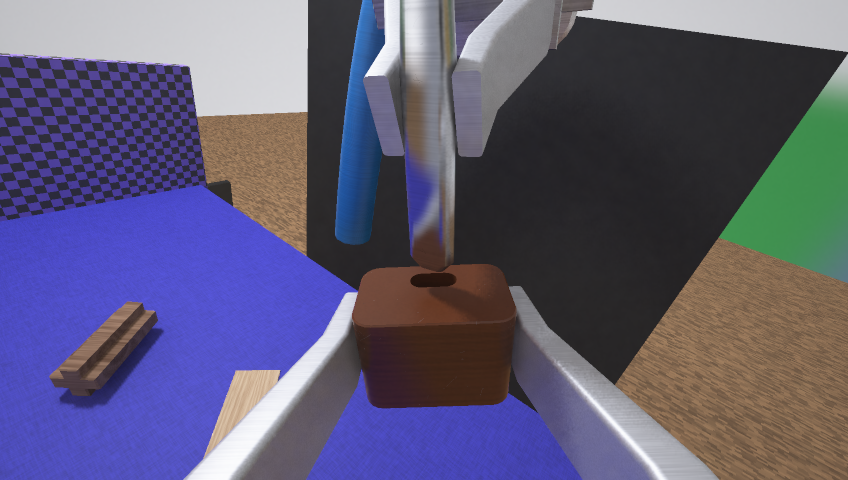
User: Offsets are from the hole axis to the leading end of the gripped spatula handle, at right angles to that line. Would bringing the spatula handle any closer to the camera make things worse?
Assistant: Yes
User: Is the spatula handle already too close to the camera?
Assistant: Yes
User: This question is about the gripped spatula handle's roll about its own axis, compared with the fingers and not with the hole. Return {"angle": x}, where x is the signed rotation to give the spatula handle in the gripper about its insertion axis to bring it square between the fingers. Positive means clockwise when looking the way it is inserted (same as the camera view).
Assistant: {"angle": -13}
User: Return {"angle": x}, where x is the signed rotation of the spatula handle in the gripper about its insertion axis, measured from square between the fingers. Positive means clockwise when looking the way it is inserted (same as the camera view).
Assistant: {"angle": 13}
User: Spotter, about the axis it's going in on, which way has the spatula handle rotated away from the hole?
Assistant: Clockwise
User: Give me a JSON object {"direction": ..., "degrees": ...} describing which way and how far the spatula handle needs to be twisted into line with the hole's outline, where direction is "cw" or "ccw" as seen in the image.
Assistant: {"direction": "ccw", "degrees": 29}
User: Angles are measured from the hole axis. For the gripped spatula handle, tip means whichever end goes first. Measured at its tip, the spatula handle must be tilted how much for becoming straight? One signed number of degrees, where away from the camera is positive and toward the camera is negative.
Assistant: -3°
